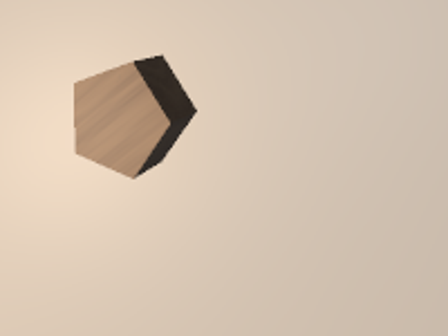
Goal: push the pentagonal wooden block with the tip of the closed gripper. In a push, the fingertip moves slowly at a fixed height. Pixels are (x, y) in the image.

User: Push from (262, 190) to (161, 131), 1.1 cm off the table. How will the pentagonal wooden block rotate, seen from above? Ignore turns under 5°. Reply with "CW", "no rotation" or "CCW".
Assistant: no rotation
